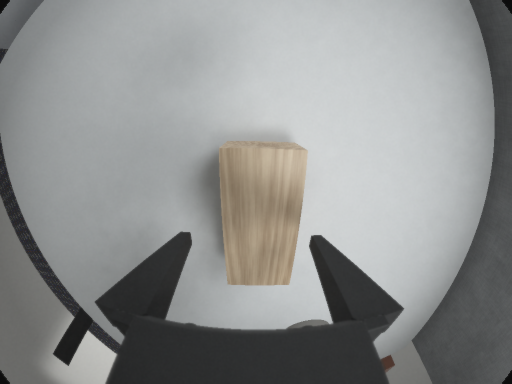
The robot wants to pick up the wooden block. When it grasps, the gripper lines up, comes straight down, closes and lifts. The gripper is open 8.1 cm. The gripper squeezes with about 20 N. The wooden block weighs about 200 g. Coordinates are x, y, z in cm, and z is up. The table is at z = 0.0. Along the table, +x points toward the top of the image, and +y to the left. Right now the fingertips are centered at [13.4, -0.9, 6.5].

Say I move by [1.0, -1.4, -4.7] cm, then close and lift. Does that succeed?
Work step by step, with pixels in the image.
Open fingertips: [220, 197] and [312, 199]
Their height above the table: 1.9 cm
Way in: clear.
The fingers overlap it by 2.5 cm from their tips.
Width at the pads: 5.9 cm
Once gripped, the pads press on it head-on.
Weight: about 200 g
Center of mass: [260, 217], 1.7 cm horizontally from the middle of where it's gripped
The pads can hold that.
Answer: Yes.

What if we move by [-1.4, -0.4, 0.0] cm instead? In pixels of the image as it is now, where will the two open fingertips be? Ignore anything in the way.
[200, 253] and [312, 255]

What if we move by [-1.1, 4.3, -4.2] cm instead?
[163, 220] and [248, 224]

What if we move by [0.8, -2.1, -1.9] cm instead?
[224, 214] and [331, 216]

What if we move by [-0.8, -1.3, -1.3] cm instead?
[214, 236] and [320, 237]

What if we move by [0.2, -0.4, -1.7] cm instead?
[202, 223] and [309, 225]

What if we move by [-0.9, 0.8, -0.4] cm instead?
[184, 244] and [295, 247]

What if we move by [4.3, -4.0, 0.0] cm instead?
[249, 176] and [373, 181]

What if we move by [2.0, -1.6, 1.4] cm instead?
[205, 222] and [344, 224]
